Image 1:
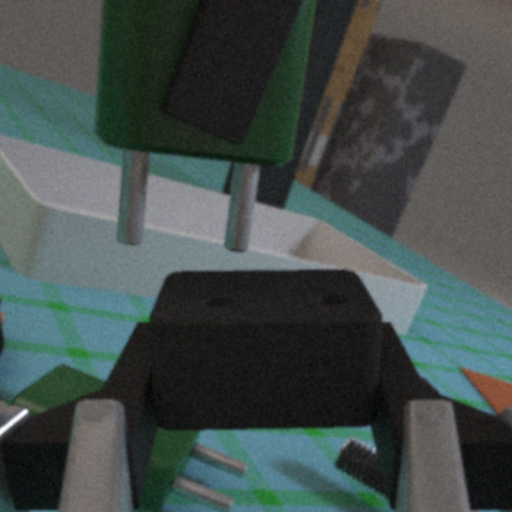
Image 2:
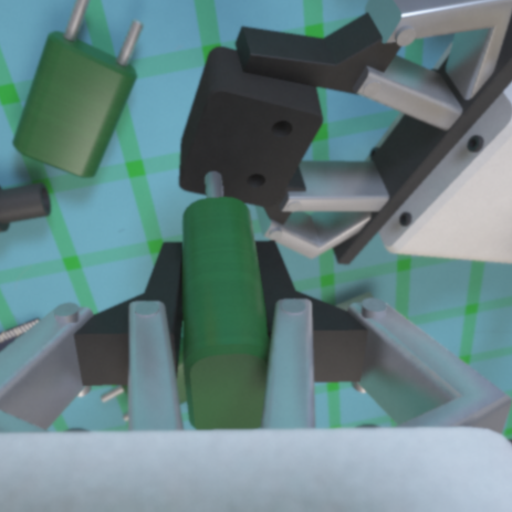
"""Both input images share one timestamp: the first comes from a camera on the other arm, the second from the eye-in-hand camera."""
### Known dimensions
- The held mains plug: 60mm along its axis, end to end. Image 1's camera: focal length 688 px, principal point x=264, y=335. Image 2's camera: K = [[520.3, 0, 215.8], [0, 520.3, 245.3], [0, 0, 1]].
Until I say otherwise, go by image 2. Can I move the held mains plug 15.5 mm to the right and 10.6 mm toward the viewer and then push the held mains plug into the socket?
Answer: Not yet. Tilt the held mains plug's back end 3° to the left and 8° away from the viewer, pivoting on its tip. Turn it 18° clockwise, as seen from its back end. Then make that move, and push it straight in.
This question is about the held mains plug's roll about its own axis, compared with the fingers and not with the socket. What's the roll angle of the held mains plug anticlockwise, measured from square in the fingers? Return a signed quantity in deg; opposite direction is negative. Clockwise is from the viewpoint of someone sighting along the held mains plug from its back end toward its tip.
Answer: 0
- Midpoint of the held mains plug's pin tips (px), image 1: x=183, y=246
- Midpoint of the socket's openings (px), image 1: x=274, y=300
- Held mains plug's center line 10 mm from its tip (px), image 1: x=190, y=189
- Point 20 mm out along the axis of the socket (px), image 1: x=275, y=176
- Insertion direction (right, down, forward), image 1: [0.00, 0.94, 0.34]
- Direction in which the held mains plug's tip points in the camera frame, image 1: [-0.15, 0.93, 0.34]
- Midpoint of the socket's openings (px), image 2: x=268, y=156
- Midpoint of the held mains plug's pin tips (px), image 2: x=214, y=205
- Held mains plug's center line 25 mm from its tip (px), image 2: x=219, y=270
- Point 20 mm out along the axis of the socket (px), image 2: x=274, y=211
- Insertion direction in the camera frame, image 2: [-0.01, -0.78, 0.62]
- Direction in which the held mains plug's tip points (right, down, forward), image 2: [-0.05, -0.69, 0.73]
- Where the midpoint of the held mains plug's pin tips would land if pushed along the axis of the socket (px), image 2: x=213, y=187
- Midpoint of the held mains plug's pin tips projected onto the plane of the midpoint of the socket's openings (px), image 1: x=185, y=284
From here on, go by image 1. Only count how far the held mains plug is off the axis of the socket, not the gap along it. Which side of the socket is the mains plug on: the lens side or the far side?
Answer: the far side
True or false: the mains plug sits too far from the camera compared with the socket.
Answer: True
